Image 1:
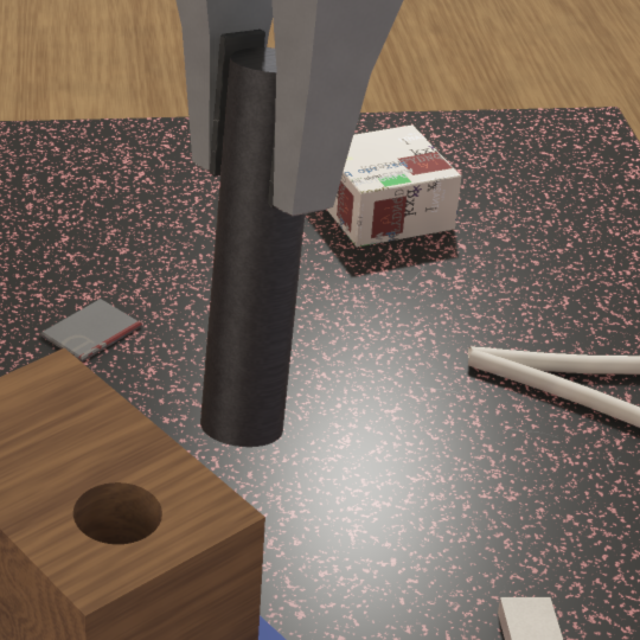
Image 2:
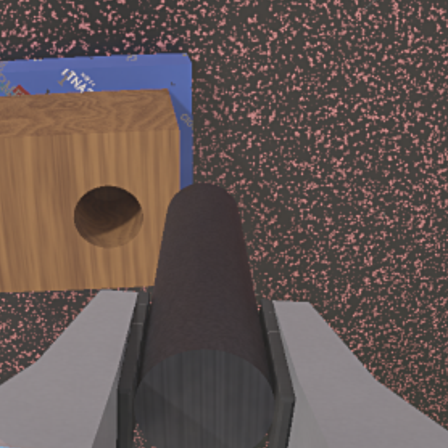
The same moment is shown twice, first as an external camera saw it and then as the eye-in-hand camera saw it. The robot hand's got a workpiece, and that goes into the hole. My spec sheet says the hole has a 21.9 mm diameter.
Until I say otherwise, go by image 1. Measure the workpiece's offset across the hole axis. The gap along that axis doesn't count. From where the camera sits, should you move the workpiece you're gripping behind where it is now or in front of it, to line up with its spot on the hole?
Behind
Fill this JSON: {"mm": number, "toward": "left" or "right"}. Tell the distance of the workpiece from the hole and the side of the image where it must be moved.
{"mm": 28.7, "toward": "left"}
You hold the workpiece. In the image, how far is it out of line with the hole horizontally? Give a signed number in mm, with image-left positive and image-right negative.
-28.7 mm
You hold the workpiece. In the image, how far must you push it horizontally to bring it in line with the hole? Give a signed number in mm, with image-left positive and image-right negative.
+28.7 mm
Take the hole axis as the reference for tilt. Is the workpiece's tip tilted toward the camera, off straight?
Yes.
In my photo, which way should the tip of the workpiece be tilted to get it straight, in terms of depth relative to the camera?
Away from the camera
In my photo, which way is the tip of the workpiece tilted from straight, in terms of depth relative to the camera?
Toward the camera
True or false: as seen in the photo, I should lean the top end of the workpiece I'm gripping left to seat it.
True
